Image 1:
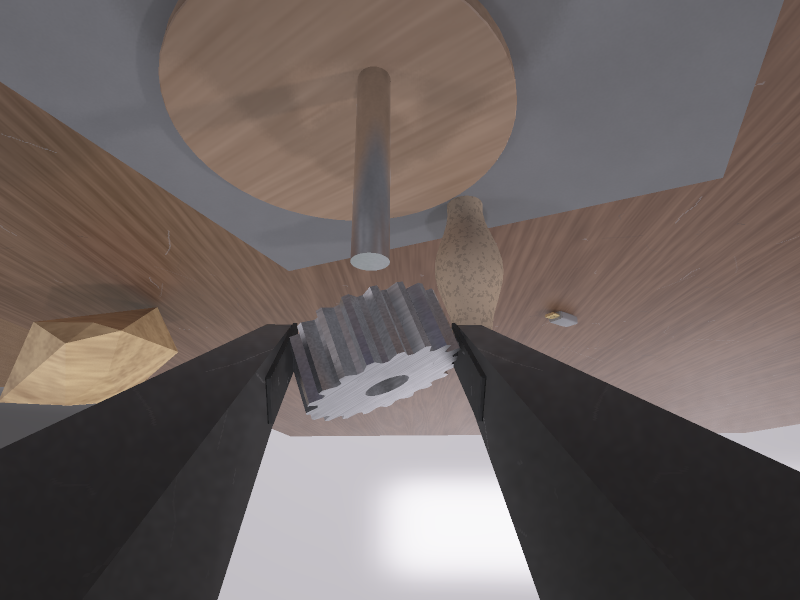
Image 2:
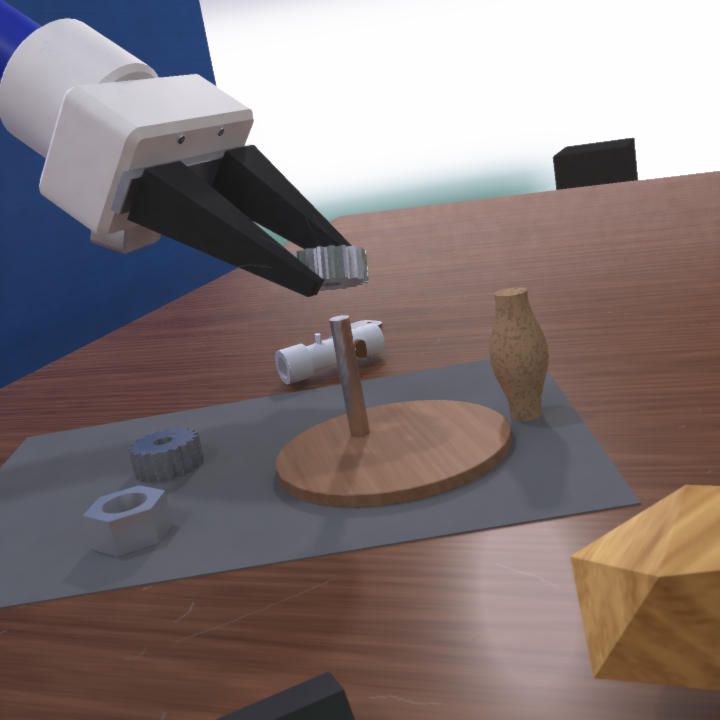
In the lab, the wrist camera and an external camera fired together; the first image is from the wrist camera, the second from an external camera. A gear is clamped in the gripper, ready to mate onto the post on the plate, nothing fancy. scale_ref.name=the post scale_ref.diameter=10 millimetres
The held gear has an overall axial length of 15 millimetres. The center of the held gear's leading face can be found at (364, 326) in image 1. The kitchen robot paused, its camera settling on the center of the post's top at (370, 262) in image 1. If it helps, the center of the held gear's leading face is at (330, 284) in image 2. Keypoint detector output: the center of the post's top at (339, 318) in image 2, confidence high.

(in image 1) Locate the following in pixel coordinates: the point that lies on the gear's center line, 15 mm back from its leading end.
(386, 384)
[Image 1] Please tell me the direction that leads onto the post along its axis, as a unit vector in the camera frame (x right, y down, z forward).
[0.00, -0.93, 0.38]
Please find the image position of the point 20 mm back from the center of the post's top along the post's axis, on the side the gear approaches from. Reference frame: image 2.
(332, 278)
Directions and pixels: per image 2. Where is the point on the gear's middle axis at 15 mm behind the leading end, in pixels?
(328, 254)
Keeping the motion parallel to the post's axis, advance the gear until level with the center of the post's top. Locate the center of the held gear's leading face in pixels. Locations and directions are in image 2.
(337, 318)
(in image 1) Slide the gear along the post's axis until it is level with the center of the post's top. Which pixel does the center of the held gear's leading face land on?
(366, 260)
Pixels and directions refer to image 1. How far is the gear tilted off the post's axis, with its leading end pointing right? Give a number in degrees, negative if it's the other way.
-21
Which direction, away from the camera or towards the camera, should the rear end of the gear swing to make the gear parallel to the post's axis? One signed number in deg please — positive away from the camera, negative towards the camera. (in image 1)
6
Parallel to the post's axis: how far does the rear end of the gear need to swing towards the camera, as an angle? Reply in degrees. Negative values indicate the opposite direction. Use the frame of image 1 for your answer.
-6
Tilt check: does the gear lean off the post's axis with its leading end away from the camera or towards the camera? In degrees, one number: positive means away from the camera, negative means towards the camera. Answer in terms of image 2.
-21
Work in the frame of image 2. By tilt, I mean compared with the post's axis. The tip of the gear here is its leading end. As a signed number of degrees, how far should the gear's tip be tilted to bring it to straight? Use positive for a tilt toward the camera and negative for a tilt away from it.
-21°
